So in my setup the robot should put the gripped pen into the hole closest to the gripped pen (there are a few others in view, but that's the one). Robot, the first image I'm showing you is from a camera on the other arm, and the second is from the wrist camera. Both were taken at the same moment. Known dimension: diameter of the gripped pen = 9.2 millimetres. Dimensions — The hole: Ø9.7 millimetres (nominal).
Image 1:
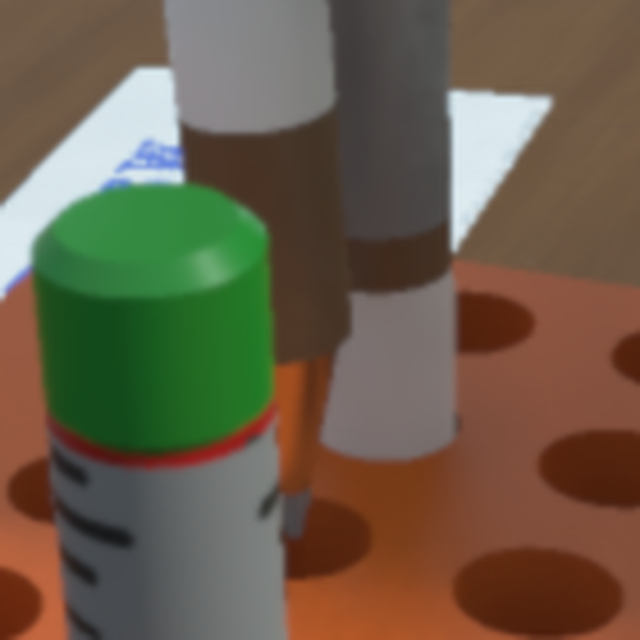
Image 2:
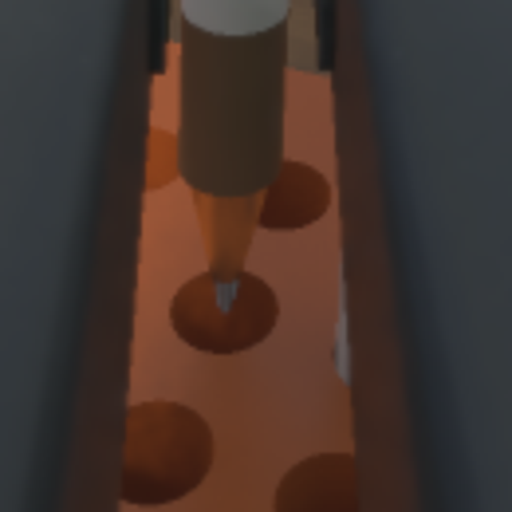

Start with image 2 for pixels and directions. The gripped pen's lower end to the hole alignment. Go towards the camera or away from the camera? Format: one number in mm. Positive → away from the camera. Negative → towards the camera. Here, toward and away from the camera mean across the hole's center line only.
0.0

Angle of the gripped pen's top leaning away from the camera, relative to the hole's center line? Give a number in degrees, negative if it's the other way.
2

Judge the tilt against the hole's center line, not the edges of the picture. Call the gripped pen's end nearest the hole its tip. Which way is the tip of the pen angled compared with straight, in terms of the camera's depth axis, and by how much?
Toward the camera, 2°
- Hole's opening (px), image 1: (294, 536)
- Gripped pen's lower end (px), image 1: (294, 534)
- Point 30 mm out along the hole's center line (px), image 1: (273, 107)
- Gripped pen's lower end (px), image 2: (224, 308)
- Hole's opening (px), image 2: (224, 309)
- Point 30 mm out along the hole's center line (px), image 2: (228, 13)
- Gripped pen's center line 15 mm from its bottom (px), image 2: (230, 159)
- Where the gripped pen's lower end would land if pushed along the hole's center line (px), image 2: (224, 310)
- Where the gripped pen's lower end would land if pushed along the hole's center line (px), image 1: (294, 536)
